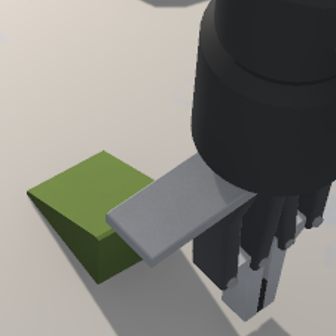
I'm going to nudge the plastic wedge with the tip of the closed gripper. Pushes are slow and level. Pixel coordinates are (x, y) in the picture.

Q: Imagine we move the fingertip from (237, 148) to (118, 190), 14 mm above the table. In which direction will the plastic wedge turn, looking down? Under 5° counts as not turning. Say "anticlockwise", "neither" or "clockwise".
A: anticlockwise
